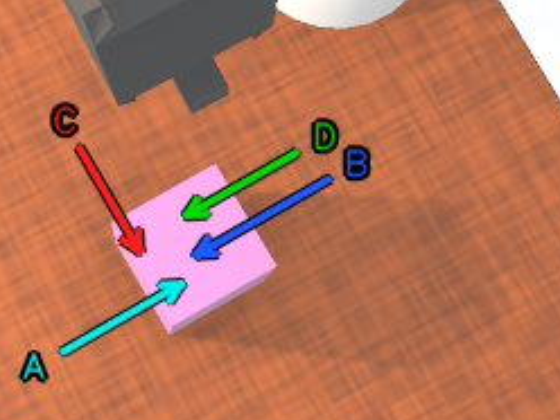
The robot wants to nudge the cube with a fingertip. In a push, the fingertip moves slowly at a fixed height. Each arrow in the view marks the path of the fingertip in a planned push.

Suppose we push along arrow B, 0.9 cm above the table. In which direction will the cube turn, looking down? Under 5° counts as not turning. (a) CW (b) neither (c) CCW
b
